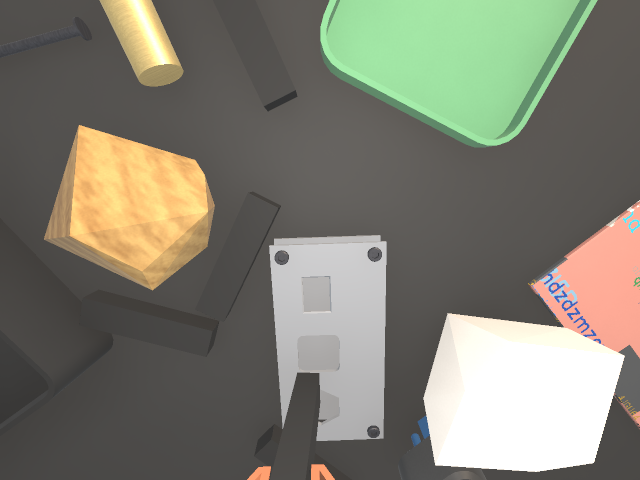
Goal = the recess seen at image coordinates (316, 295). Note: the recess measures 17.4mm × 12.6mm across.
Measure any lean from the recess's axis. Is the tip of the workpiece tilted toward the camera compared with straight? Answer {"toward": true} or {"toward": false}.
{"toward": false}

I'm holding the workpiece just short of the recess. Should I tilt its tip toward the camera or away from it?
Toward the camera.

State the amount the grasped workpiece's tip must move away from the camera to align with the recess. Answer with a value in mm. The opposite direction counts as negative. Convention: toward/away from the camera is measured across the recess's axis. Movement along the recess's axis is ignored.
-43.4

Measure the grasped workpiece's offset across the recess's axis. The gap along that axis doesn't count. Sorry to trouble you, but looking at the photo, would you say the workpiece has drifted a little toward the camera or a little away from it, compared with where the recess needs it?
away

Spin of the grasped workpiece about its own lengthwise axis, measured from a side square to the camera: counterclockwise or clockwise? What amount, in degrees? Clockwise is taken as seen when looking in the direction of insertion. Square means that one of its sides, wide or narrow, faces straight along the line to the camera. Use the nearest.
counterclockwise, 11°

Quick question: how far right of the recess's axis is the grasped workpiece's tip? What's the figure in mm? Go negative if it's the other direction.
-1.8

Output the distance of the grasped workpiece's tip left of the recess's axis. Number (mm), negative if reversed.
1.8
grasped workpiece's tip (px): [308, 387]
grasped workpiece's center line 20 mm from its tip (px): [303, 419]
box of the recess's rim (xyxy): [302, 277, 330, 312]
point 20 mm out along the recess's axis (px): [316, 315]
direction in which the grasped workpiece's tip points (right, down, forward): [0.06, -0.14, 0.99]
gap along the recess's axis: 8.6 mm
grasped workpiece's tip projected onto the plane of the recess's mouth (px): [309, 375]
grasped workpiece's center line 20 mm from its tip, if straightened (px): [307, 422]
